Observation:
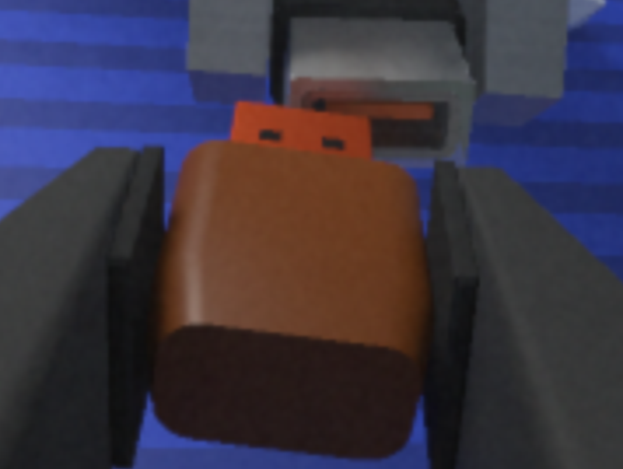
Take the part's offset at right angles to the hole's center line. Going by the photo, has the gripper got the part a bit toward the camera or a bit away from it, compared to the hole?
A bit toward the camera, 1.2 mm.
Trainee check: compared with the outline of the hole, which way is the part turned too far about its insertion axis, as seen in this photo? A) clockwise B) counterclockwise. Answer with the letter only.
A
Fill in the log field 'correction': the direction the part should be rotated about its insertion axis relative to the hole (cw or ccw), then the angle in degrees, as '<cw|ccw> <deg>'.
ccw 5.5
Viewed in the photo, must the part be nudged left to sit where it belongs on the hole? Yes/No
No
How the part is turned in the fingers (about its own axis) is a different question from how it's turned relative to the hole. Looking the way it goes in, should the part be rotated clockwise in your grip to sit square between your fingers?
No
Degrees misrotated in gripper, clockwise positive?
+5.2°
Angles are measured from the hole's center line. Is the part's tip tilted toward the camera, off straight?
No.
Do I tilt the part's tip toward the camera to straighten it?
Yes.
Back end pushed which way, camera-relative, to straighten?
Away from the camera.
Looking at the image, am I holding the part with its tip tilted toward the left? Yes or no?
No
